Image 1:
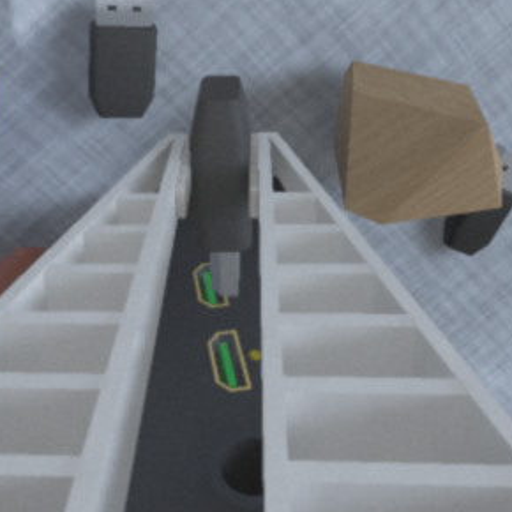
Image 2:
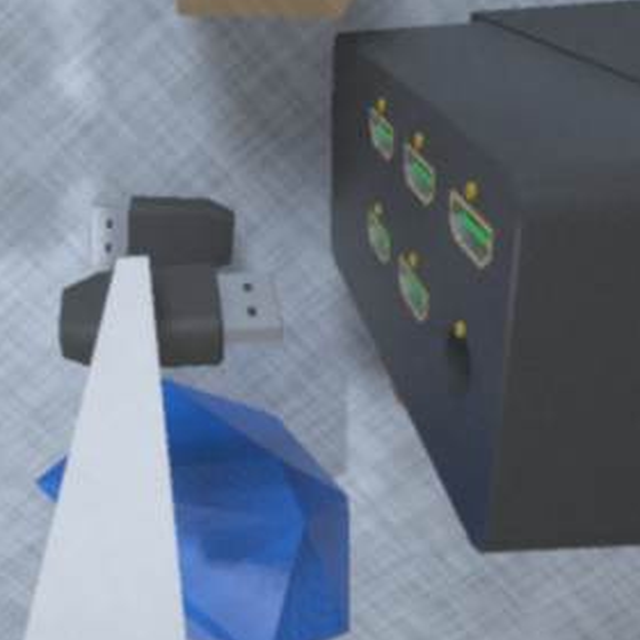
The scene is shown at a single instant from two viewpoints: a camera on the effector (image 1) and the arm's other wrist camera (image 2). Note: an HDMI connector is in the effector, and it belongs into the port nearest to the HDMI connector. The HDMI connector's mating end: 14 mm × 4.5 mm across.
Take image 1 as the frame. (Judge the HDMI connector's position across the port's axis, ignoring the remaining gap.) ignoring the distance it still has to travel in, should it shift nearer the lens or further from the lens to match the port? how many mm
further from the lens, 3 mm
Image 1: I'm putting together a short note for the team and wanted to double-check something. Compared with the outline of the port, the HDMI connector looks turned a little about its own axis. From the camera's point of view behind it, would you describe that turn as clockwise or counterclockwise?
Clockwise
